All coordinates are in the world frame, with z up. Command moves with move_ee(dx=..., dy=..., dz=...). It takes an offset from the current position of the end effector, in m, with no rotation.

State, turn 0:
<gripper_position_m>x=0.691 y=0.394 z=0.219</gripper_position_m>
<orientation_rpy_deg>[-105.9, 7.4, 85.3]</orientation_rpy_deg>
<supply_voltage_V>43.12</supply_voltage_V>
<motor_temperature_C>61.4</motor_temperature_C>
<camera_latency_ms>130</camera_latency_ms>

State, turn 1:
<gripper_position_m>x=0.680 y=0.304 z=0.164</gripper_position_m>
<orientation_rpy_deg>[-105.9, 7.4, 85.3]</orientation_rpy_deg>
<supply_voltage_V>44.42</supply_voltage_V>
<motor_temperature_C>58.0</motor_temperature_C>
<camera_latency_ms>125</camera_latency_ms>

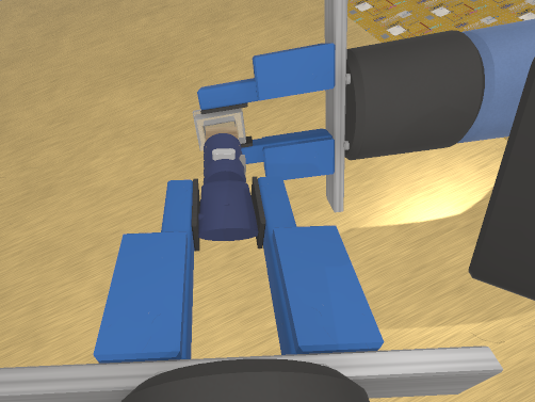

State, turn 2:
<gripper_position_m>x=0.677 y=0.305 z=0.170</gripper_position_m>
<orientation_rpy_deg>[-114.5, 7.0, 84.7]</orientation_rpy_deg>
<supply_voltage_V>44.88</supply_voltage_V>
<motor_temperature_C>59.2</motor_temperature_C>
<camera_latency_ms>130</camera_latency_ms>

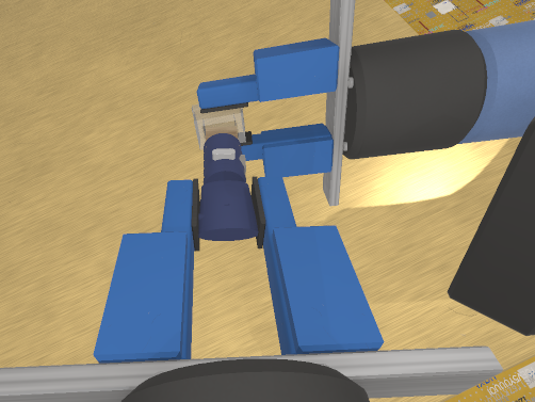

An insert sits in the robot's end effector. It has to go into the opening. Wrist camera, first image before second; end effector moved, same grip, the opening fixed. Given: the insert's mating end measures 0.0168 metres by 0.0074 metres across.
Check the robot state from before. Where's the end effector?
x=0.677 y=0.305 z=0.170

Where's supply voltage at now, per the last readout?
44.88 V
